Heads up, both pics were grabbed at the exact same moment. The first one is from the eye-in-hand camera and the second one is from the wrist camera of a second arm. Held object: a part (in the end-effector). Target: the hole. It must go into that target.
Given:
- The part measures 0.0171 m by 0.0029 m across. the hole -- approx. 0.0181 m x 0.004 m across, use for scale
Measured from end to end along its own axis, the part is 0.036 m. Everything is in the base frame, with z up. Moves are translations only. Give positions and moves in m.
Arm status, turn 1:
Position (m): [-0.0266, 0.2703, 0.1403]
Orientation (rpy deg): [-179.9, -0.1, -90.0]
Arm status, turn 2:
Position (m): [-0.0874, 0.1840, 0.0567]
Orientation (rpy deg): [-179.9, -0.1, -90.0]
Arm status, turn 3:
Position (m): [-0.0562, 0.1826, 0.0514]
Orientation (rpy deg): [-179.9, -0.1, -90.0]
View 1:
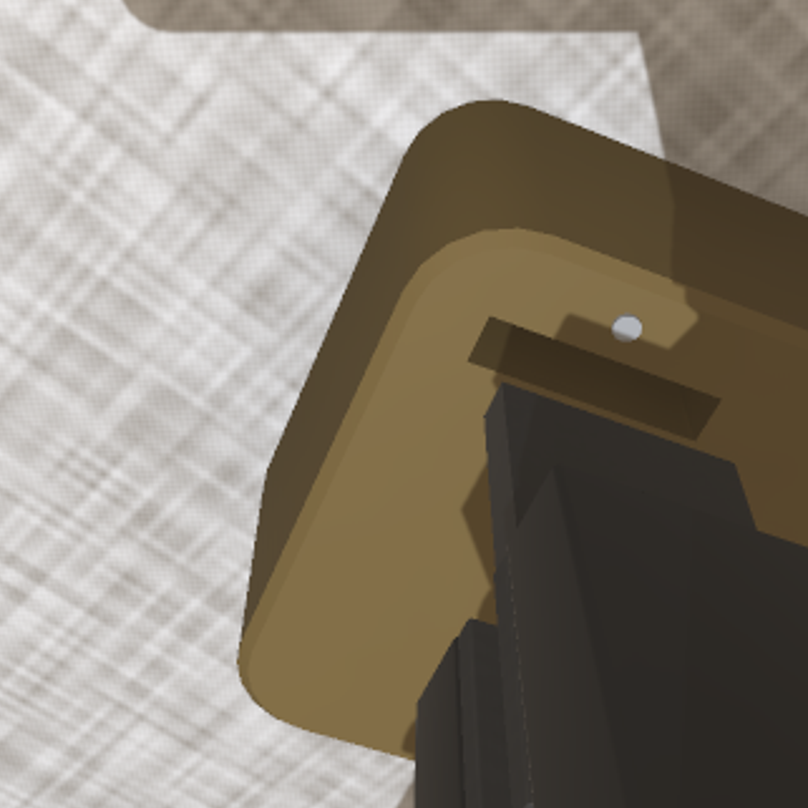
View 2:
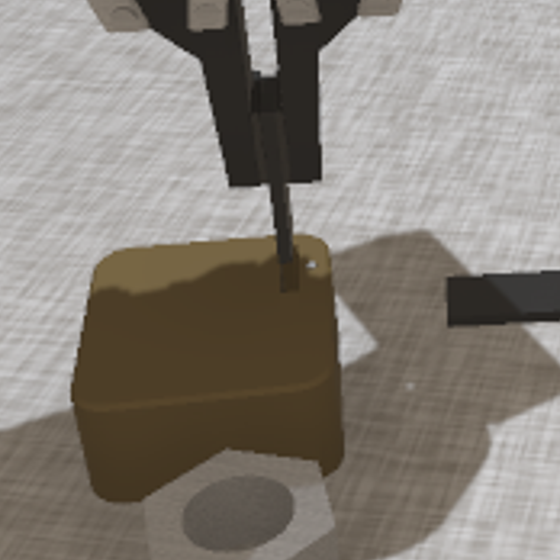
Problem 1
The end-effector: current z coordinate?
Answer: 0.0514

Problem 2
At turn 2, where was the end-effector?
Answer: [-0.0874, 0.1840, 0.0567]

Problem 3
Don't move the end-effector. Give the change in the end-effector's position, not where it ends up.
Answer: [0.0000, 0.0000, 0.0000]
